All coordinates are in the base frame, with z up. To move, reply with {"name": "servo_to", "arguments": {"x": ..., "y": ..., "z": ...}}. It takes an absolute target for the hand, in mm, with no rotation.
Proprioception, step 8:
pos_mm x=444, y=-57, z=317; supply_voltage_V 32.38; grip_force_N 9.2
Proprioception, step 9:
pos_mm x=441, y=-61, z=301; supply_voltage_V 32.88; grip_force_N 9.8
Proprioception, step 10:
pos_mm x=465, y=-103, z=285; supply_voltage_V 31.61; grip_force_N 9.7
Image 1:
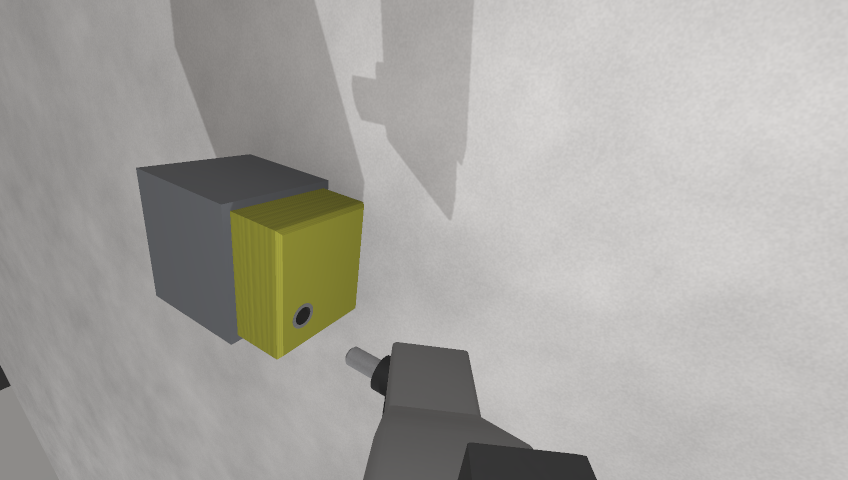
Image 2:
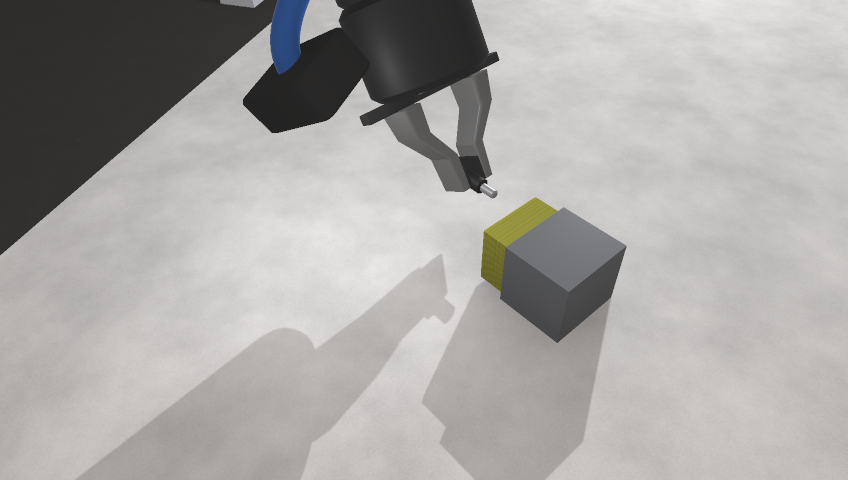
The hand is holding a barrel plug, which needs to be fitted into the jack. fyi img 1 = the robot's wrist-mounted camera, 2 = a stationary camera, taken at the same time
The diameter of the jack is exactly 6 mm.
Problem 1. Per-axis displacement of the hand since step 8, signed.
x=21, y=-46, z=-32
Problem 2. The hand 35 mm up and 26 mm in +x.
{"name": "servo_to", "arguments": {"x": 491, "y": -103, "z": 320}}
